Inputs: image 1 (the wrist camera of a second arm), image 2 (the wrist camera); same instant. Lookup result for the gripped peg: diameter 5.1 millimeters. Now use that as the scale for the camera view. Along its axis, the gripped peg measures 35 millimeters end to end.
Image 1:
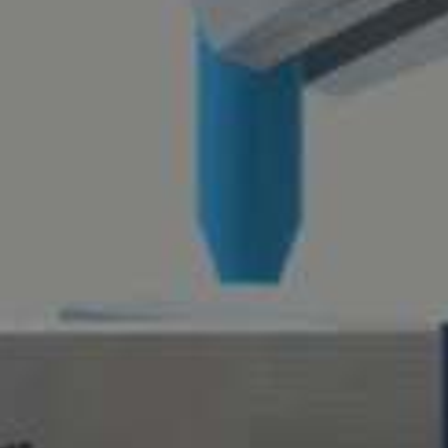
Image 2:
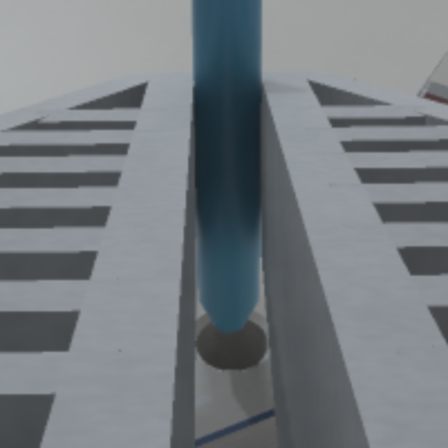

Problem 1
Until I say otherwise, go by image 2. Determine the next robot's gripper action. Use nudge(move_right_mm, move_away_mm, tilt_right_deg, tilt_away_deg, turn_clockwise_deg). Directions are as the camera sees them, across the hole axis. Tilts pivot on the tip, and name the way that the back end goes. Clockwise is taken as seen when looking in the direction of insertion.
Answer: nudge(0.2, 0.0, 0, 0, 0)
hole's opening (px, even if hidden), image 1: x=251, y=332
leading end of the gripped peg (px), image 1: x=249, y=285
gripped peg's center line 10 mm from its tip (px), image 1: x=249, y=75
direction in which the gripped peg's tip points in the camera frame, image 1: [-0.01, 0.99, -0.12]
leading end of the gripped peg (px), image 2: x=229, y=319
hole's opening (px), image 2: x=232, y=338
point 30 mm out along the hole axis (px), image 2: x=231, y=55
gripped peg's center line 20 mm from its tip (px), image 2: x=227, y=137
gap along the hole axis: 2 mm
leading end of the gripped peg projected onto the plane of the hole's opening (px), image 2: x=229, y=338
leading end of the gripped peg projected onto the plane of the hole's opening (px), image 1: x=249, y=332
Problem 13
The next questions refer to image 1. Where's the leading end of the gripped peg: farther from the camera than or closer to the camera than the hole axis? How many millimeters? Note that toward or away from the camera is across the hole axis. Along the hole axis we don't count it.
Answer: 0 mm
